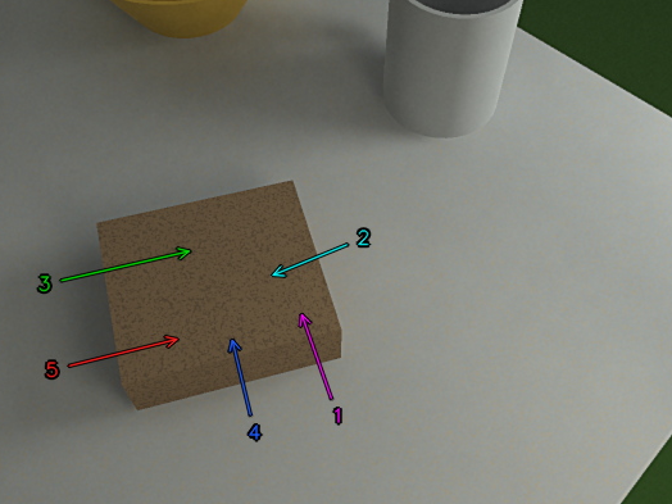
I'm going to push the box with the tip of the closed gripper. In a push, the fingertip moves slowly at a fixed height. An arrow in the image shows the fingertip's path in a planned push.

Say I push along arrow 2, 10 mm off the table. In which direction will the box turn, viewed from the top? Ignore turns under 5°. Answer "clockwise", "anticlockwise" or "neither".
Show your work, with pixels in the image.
The push goes from (347, 244) to (273, 274).
In the image, it goes mostly left.
The center of mass is at (218, 290). Projected to the push's height, it's at (220, 296).
The push's line passes through the center of mass.
Pushing left, through the center of mass, slides it with almost no turn.
Answer: neither
